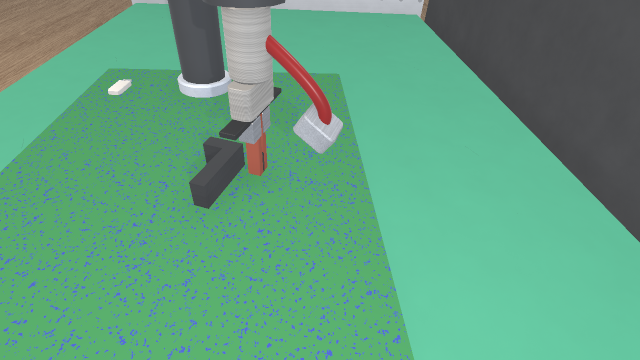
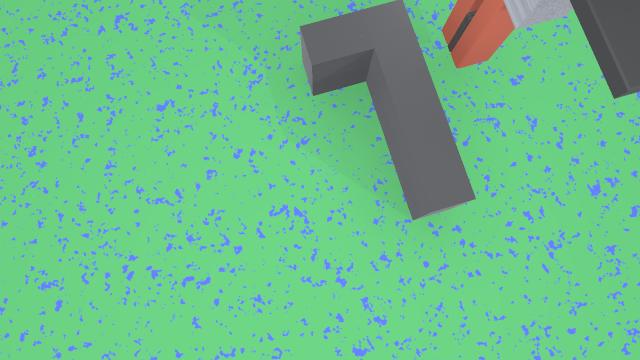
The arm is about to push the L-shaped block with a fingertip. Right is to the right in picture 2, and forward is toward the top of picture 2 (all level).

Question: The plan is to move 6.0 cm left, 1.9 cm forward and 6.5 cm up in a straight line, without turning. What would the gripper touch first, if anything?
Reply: Nothing
